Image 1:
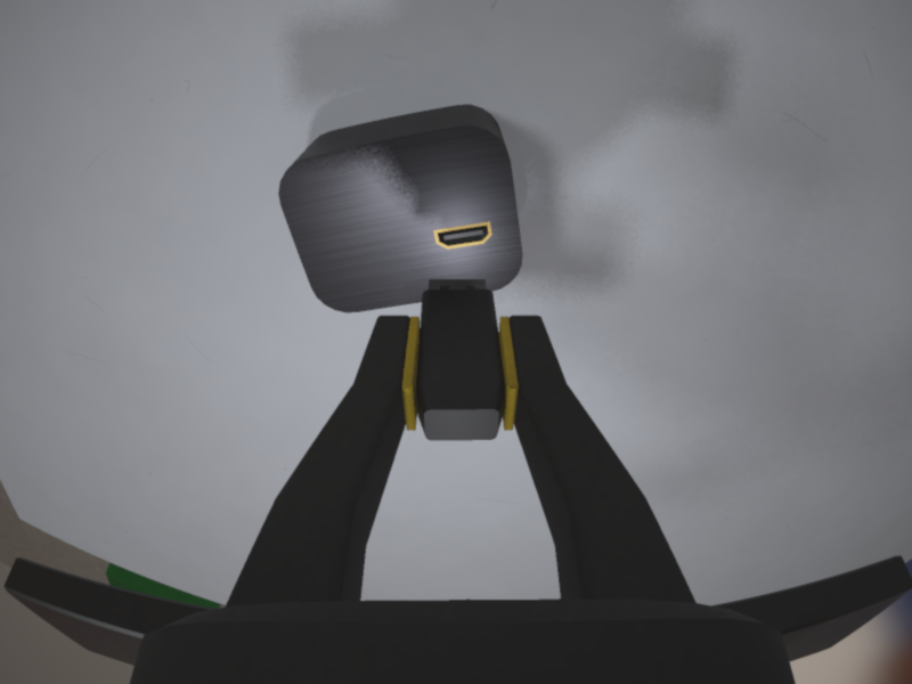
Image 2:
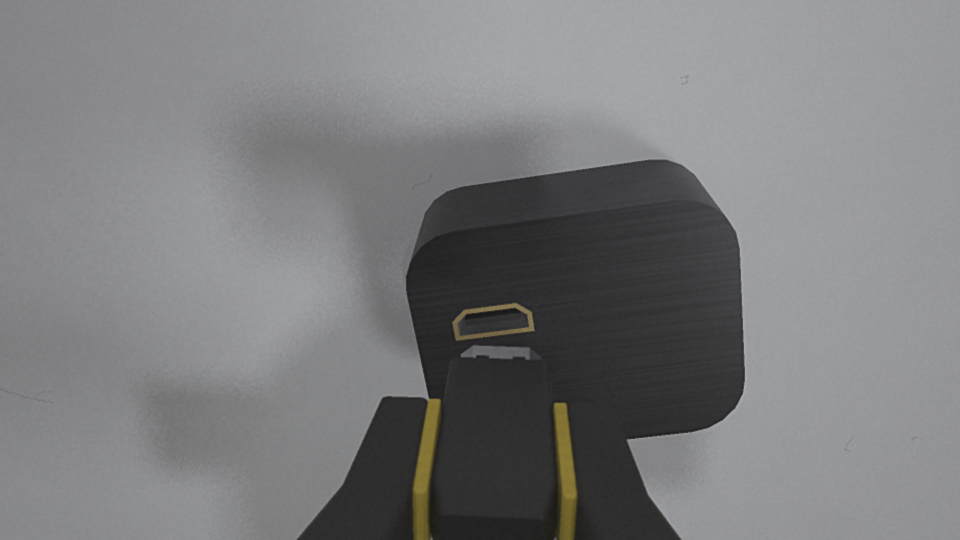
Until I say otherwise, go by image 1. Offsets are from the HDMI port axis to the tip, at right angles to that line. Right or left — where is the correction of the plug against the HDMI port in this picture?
Right

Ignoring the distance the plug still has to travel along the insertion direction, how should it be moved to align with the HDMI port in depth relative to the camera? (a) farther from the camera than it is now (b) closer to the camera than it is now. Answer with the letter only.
b

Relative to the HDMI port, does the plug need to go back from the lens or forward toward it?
Forward toward the lens, 3.5 mm.

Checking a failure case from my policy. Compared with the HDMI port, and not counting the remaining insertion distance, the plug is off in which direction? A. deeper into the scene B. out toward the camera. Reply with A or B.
A

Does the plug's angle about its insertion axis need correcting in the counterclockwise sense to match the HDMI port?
Yes.

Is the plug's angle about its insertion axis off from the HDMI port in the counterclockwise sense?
No.
